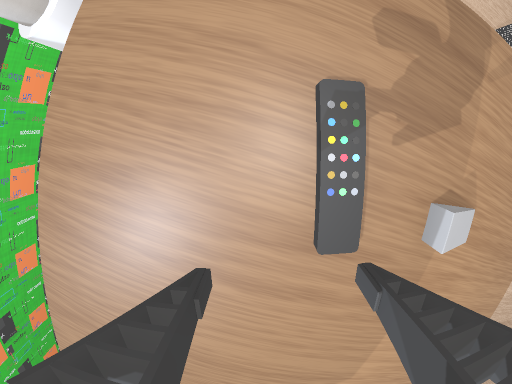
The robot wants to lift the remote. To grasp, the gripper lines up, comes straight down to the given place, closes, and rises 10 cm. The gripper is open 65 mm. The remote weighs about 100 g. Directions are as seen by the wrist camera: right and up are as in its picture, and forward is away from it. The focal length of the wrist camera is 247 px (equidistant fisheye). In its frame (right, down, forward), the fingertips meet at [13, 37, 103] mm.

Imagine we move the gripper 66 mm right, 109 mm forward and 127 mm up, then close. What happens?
It's held firmly, and lifts cleanly.
